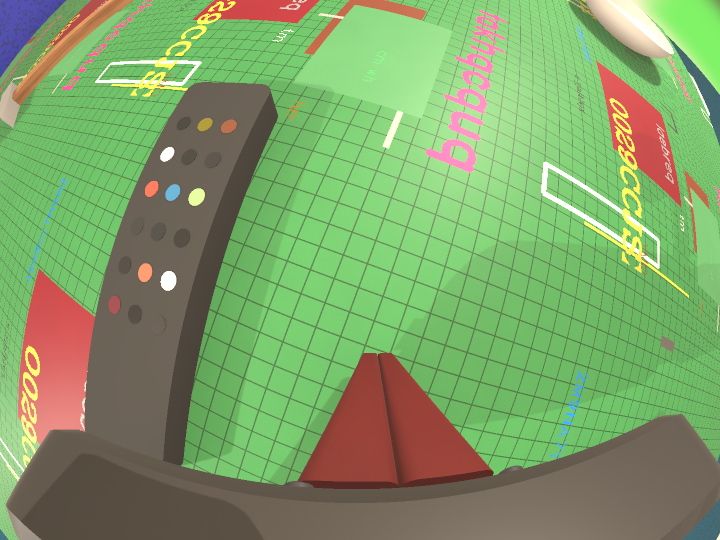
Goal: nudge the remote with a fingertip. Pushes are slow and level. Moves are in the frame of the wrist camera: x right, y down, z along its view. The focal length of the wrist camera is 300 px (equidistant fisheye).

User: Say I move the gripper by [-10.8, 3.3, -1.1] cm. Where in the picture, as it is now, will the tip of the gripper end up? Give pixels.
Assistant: [118, 418]

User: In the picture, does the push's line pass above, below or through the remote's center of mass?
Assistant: Below it

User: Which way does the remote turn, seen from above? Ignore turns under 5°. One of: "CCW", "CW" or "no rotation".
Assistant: CW
